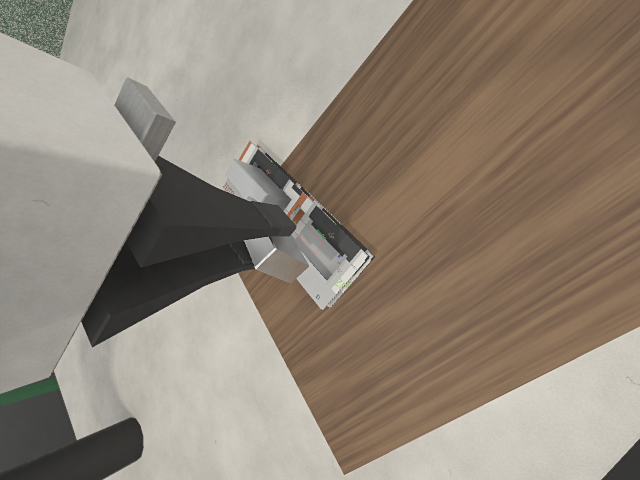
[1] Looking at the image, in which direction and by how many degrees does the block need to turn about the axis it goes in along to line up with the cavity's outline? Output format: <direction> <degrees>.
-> counterclockwise 4
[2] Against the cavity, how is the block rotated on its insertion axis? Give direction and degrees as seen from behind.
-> Clockwise 4°
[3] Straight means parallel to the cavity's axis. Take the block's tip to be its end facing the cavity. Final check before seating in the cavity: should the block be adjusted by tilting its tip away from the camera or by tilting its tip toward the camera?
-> It should be adjusted by tilting its tip 4° away from the camera.
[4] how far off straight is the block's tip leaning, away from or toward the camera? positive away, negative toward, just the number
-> -4°
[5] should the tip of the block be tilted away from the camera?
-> yes
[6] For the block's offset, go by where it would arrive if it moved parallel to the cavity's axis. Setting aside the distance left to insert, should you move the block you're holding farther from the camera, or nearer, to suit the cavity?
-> Nearer
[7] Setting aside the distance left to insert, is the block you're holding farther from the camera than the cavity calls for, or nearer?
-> Farther
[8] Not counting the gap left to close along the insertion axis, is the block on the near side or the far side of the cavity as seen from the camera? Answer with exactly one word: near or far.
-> far
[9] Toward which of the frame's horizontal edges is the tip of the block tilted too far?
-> Toward the bottom edge
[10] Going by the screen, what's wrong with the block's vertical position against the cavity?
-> It's low
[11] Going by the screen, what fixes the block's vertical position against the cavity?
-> Bring it higher
